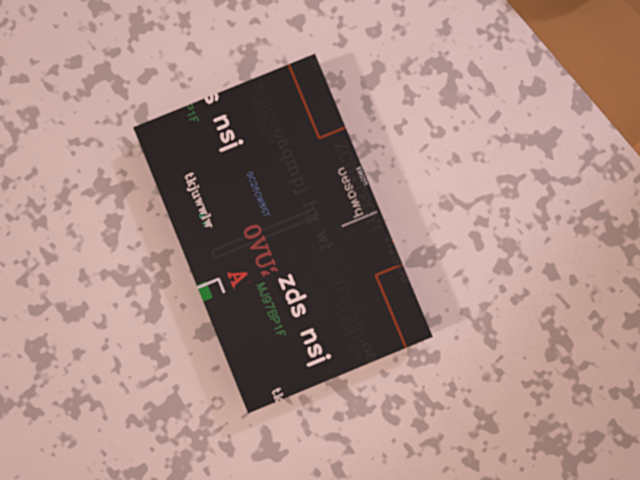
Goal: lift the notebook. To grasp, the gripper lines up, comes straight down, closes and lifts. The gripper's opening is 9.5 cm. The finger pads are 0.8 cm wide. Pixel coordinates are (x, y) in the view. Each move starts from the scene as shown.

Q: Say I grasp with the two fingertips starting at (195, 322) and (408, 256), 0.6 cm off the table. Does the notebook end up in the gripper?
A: Yes.

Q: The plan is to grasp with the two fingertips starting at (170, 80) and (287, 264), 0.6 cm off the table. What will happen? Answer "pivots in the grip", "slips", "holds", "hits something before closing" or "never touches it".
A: hits something before closing

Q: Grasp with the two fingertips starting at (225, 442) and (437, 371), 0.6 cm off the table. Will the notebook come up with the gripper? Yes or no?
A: No

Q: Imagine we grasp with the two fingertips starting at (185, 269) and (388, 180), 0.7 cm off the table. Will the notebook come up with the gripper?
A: Yes

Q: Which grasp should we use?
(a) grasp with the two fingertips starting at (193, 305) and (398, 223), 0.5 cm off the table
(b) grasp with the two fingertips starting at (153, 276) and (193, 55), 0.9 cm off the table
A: (a)

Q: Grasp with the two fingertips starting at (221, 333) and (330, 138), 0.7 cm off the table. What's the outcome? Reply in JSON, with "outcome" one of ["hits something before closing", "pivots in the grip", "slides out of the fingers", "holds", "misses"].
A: {"outcome": "hits something before closing"}

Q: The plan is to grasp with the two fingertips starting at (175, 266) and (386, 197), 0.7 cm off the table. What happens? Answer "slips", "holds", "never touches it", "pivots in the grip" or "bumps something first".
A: holds

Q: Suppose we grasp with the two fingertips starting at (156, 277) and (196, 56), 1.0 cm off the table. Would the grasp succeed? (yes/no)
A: no

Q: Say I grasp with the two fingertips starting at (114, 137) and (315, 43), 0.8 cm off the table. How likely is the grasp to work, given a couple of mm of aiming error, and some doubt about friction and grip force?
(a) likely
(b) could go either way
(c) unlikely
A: b

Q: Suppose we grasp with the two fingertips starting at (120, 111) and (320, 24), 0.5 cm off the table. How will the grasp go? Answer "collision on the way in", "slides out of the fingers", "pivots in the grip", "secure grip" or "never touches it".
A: never touches it
